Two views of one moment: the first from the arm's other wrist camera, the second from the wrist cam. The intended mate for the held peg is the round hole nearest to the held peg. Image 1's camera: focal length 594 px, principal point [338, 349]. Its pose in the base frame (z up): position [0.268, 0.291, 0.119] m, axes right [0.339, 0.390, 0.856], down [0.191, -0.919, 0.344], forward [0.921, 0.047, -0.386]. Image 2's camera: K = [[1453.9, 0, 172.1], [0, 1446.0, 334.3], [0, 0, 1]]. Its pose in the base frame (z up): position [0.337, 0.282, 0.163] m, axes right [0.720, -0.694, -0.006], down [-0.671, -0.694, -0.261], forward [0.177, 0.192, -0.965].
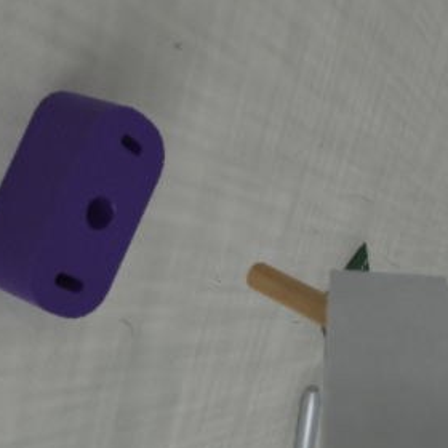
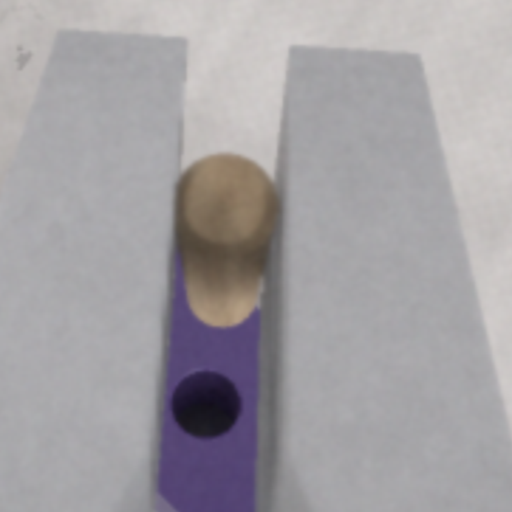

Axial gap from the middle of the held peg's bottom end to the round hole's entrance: 40.8 mm
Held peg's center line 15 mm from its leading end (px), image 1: [314, 304]

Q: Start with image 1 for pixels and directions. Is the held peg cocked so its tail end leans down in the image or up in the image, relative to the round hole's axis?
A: Down

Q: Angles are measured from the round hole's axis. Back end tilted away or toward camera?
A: toward

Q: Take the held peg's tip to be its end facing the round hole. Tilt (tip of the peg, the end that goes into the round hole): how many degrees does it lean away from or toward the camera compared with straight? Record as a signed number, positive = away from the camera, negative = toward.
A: 9°
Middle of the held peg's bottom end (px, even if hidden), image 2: [222, 293]
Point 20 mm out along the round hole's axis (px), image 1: [171, 239]
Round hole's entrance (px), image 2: [205, 403]
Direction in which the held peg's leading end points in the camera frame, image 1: [-0.75, -0.41, 0.52]
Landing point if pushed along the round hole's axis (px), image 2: [211, 408]
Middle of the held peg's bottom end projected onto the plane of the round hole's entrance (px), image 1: [99, 217]

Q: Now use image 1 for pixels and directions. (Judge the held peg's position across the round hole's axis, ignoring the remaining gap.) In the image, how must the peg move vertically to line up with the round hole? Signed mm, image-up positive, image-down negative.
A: +0.8 mm

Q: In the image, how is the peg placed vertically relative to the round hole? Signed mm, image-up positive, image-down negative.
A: -0.8 mm
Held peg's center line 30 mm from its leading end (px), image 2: [224, 232]
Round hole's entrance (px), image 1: [101, 213]
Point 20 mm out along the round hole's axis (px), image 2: [209, 355]
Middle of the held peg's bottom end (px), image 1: [254, 274]
